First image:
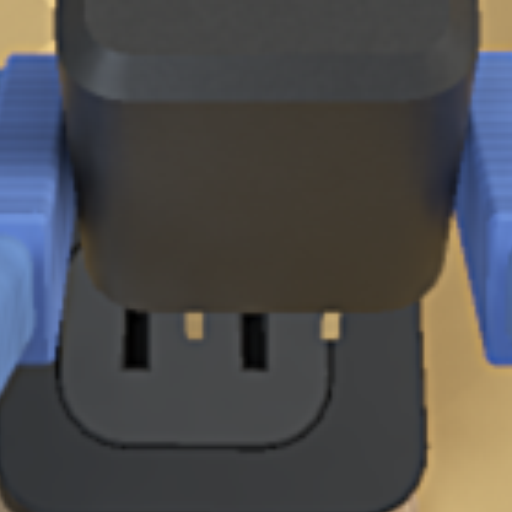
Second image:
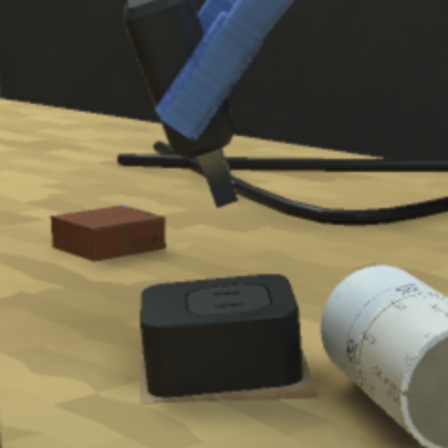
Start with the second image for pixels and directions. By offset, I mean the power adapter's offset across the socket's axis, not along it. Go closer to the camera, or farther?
Closer.
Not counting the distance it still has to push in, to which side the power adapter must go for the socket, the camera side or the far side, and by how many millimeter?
To the camera side, 4.2 mm.
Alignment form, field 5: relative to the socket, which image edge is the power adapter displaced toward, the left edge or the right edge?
Right edge
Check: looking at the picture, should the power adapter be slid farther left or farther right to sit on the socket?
Farther left
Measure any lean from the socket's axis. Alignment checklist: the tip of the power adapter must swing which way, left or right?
left
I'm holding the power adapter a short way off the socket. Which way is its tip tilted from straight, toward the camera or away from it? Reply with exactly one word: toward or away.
away
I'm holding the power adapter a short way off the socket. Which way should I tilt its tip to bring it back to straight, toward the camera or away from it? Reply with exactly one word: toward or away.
toward
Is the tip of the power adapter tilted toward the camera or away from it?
away
